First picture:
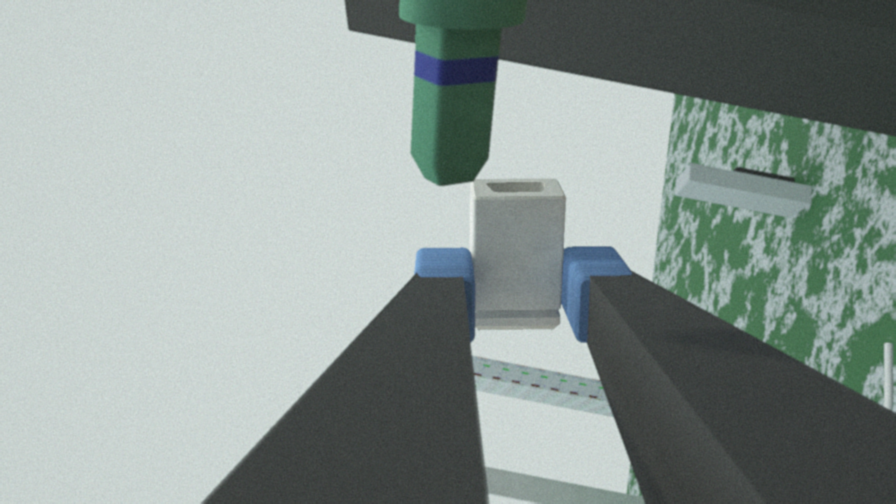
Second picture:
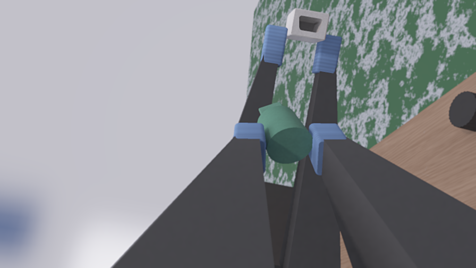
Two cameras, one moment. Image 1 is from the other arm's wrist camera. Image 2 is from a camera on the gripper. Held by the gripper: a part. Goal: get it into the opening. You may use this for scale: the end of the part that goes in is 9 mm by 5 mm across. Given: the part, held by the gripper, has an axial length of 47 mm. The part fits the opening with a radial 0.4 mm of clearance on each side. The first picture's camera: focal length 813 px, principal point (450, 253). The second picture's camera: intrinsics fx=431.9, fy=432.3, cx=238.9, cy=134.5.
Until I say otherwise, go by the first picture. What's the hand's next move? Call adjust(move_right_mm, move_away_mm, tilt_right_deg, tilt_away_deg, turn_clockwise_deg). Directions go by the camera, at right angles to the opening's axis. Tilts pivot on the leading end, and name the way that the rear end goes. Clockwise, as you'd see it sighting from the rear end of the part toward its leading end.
adjust(9.0, 36.9, -5, 7, 28)
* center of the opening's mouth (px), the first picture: (516, 187)
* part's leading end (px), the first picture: (451, 179)
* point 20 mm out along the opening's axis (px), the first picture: (520, 62)
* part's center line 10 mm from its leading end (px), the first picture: (457, 96)
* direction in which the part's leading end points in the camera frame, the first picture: [-0.07, 0.88, 0.47]
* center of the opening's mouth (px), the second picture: (309, 24)
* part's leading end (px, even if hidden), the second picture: (270, 109)
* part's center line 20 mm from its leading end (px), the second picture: (277, 122)
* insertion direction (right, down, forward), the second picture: [-0.01, -0.15, 0.99]
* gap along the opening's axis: 11.7 mm
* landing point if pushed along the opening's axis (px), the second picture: (268, 106)
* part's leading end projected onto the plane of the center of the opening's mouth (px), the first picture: (451, 271)

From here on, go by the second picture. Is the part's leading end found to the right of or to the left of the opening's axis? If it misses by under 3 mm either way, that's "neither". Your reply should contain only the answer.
left
